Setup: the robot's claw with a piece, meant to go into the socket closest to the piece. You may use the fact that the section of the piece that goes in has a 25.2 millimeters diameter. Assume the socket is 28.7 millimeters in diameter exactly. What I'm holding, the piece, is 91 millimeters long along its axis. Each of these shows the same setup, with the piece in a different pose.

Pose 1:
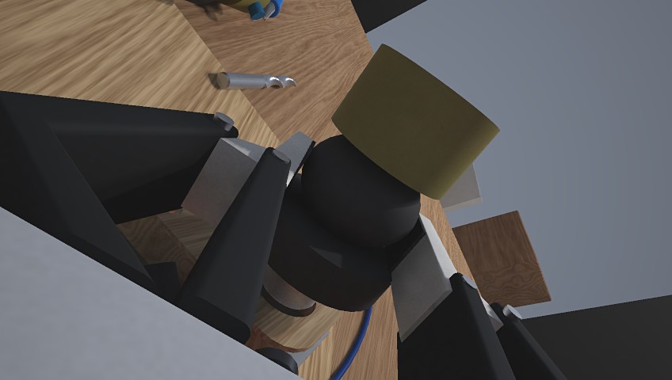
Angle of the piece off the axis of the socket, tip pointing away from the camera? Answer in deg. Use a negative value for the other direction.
0
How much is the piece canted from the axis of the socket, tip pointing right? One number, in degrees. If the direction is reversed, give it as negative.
0
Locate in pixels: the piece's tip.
[287, 284]
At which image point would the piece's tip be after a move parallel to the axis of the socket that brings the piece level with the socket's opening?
[285, 286]
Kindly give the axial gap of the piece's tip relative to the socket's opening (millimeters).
1.2

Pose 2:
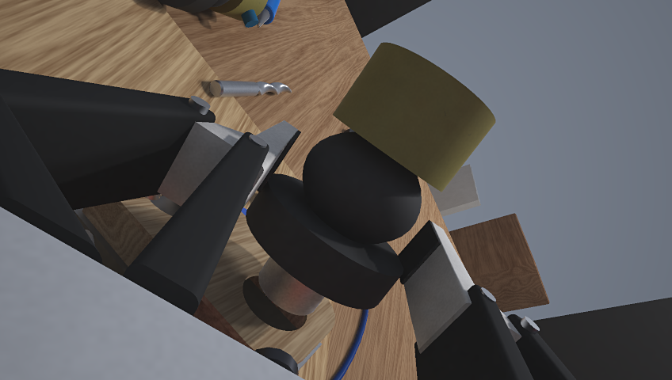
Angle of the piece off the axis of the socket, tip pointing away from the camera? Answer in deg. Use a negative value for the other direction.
-7
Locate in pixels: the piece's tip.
[286, 291]
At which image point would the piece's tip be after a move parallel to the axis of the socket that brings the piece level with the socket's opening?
[276, 305]
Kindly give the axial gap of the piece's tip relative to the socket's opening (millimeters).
7.4

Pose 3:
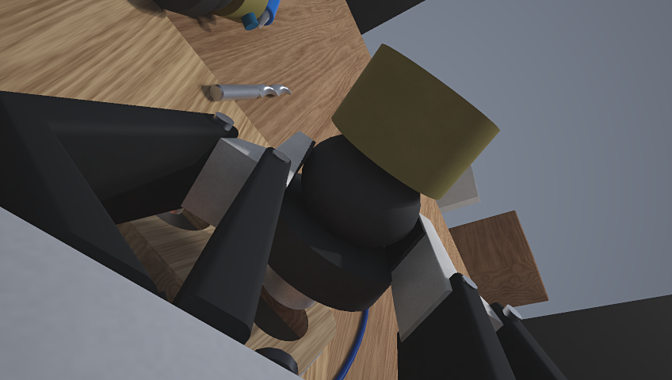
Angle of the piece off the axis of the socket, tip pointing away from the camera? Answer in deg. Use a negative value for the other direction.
0
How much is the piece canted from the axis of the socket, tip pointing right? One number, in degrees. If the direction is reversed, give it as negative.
0
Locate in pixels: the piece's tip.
[287, 284]
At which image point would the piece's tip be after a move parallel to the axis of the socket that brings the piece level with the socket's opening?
[274, 301]
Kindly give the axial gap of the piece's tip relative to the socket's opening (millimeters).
9.6

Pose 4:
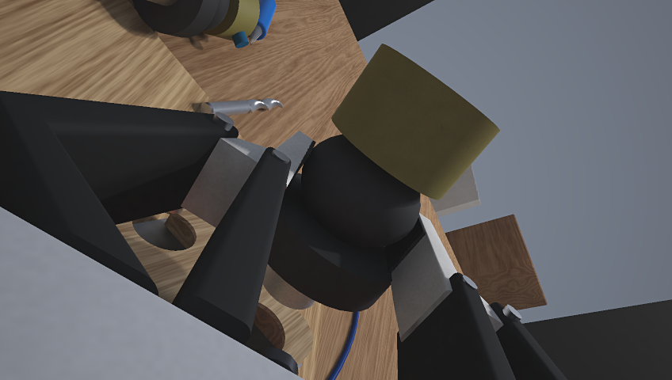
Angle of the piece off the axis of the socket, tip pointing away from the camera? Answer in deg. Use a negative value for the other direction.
0
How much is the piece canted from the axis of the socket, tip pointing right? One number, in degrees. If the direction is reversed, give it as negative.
0
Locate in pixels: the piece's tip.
[287, 284]
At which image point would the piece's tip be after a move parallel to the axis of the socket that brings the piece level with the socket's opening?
[255, 326]
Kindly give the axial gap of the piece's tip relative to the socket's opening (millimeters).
25.3

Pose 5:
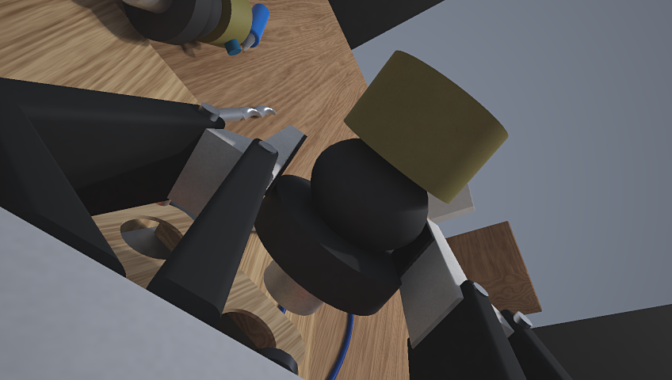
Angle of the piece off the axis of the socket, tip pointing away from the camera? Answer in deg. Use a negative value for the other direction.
-3
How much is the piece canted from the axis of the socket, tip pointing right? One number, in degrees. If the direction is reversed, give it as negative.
-1
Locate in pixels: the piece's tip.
[290, 290]
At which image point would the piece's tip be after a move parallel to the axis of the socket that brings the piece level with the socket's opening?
[252, 340]
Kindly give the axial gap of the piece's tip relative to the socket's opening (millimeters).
29.0

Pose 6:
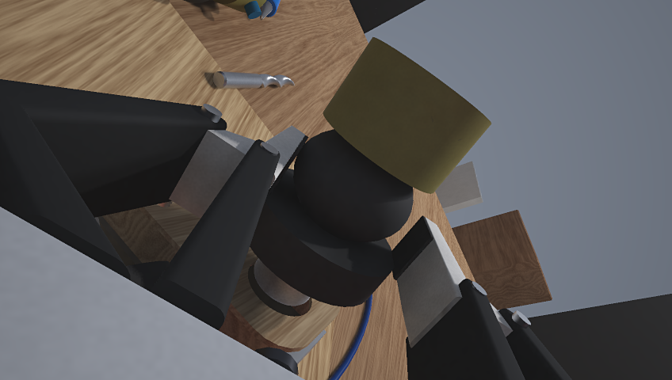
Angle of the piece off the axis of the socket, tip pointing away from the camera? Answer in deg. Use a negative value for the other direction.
0
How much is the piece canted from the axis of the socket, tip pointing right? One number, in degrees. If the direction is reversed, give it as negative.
0
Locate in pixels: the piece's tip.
[281, 281]
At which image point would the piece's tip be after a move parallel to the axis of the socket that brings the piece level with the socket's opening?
[279, 283]
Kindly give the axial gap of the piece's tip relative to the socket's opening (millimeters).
1.4

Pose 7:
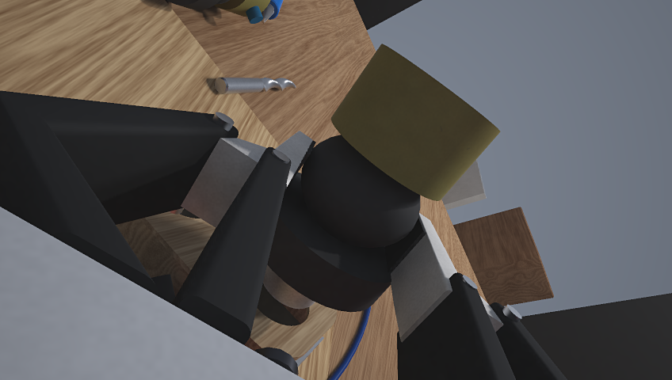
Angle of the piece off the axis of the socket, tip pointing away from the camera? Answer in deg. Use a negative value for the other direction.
0
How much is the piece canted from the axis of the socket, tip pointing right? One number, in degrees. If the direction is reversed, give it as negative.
0
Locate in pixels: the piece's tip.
[287, 283]
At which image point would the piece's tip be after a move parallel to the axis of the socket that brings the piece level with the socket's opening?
[278, 296]
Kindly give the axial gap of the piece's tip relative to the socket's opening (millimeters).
7.1

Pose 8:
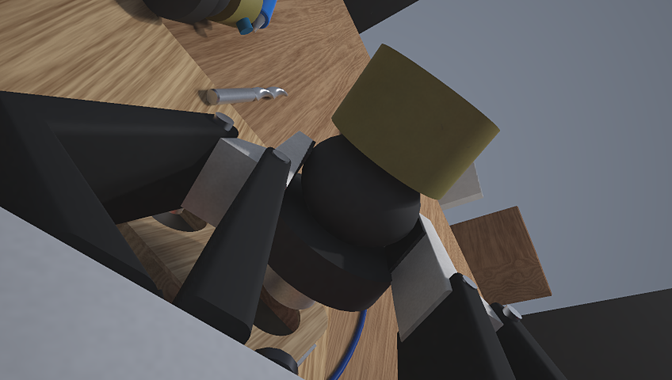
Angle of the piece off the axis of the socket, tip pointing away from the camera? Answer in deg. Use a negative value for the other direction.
-1
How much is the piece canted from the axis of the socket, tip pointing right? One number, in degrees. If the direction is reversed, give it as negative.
-1
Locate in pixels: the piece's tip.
[287, 284]
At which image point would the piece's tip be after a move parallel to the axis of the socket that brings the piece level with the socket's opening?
[269, 309]
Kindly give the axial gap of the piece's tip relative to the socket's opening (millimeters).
14.5
